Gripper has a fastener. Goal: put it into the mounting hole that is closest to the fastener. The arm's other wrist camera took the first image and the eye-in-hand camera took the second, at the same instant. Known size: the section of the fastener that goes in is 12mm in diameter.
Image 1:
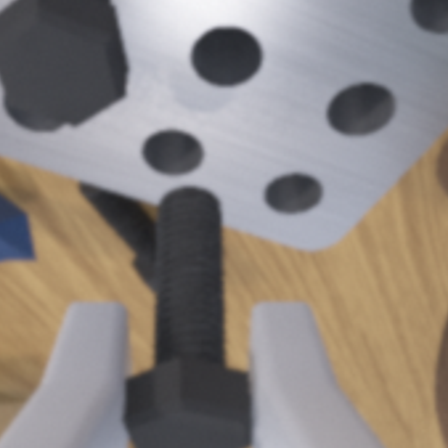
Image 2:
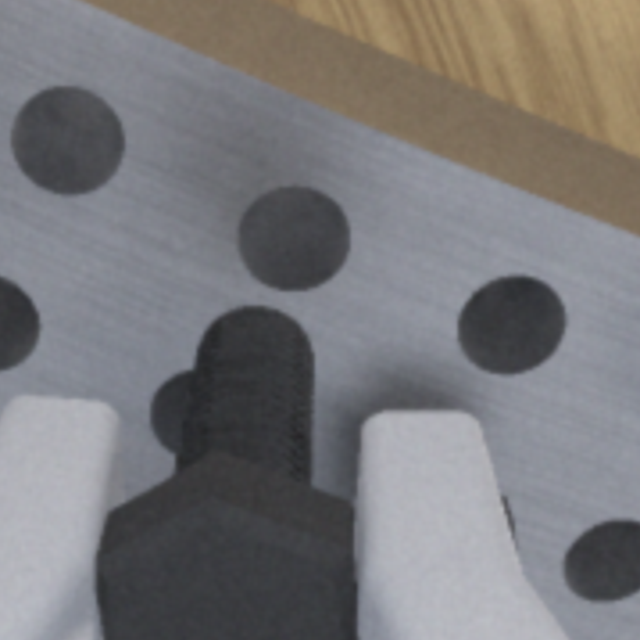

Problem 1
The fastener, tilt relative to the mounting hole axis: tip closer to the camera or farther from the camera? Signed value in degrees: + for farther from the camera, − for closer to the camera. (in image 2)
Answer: -1

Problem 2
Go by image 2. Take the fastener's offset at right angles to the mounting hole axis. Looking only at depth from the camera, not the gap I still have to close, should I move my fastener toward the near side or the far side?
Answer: Toward the near side.

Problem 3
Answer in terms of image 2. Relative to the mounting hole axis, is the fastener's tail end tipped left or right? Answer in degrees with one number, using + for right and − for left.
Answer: -2

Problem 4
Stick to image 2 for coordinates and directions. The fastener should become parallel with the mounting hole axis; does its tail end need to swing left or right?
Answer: Right
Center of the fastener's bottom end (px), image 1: (189, 207)
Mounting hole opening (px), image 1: (172, 153)
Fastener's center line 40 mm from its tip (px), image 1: (189, 402)
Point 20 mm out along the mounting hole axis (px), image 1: (168, 231)
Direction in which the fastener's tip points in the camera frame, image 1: [0.00, -0.85, 0.52]
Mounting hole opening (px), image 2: (294, 239)
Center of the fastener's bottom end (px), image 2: (255, 355)
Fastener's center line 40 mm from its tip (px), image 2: (231, 579)
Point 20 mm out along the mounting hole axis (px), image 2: (297, 309)
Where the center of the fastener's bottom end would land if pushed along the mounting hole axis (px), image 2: (257, 285)
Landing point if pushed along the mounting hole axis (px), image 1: (193, 132)

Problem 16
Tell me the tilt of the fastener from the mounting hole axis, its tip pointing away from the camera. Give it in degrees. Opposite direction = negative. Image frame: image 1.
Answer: 1

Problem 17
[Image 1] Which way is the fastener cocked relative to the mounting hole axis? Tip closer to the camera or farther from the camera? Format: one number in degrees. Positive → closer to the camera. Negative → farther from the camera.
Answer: -1
